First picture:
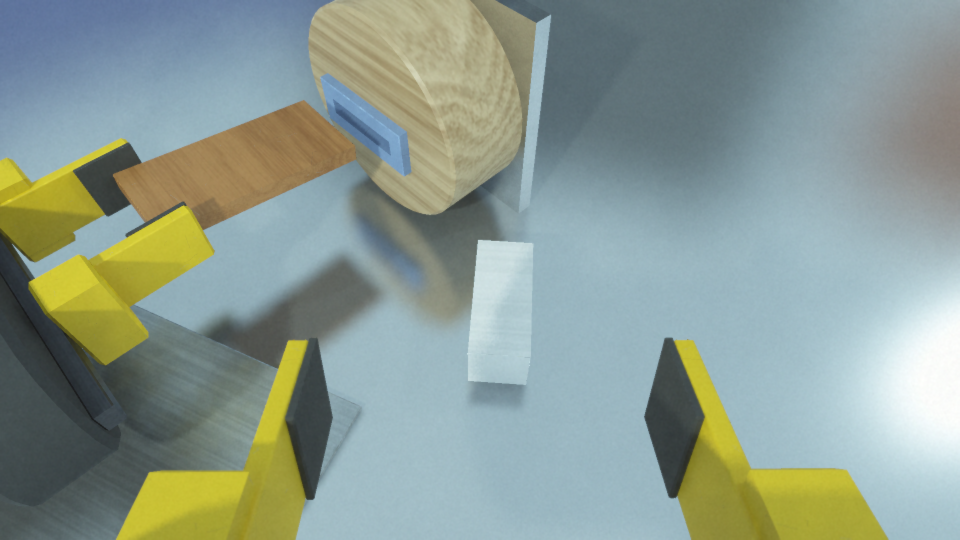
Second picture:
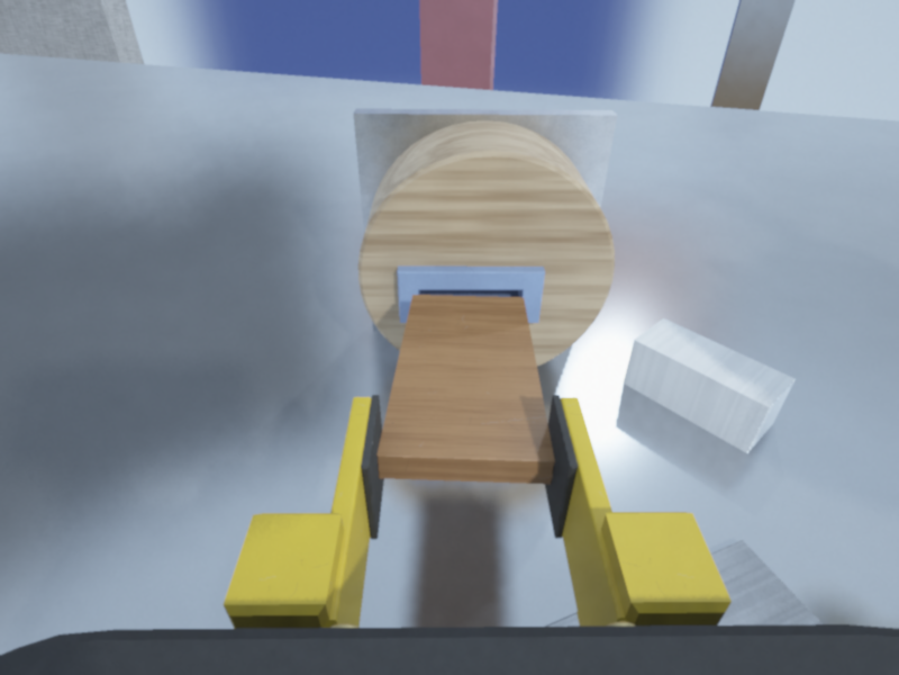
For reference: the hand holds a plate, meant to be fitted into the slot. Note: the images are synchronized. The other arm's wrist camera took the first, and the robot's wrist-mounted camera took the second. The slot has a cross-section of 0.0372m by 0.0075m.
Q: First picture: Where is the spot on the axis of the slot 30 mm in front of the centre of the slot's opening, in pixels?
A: (300, 162)
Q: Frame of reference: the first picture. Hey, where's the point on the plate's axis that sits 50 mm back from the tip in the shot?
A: (210, 179)
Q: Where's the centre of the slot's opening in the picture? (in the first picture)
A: (361, 126)
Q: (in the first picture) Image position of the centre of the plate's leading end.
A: (329, 128)
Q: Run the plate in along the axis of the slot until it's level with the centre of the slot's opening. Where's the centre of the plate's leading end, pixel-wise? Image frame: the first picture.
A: (356, 113)
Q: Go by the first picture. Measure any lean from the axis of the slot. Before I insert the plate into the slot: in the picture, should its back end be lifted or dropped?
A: Dropped
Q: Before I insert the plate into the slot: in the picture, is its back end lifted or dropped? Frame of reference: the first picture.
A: Lifted
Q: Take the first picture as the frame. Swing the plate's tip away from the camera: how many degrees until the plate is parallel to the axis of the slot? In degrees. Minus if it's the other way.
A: -2
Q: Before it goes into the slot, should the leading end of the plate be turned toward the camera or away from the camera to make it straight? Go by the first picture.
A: toward
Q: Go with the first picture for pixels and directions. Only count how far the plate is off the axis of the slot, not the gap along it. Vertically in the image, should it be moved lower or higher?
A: Lower
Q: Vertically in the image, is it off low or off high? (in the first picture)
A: High
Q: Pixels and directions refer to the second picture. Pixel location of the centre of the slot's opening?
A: (470, 298)
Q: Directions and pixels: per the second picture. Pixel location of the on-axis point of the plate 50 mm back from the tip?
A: (466, 395)
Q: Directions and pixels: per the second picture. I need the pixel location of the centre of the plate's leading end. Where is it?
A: (467, 304)
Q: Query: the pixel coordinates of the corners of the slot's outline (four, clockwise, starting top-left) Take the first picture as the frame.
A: (332, 98), (388, 141), (391, 155), (336, 112)
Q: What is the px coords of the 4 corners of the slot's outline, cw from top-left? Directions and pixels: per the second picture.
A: (417, 289), (523, 289), (521, 307), (418, 307)
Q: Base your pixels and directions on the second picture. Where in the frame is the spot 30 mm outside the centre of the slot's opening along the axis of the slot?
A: (474, 349)
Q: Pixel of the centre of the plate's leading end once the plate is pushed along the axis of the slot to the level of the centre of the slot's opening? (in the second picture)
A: (466, 284)
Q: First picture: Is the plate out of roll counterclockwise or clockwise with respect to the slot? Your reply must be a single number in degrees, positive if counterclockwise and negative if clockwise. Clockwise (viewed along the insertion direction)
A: 0
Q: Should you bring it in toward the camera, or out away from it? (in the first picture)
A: Out away from it
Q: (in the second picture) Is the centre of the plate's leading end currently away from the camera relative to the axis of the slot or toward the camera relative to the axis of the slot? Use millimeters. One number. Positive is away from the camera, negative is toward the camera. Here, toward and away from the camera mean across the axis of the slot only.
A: -6.1
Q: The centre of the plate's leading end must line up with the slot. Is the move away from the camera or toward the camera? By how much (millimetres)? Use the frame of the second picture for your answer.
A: Away, 6.1 mm
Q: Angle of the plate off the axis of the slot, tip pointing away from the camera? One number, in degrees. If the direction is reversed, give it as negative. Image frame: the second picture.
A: 6
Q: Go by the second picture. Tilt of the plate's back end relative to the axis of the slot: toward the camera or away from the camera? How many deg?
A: Toward, 6°
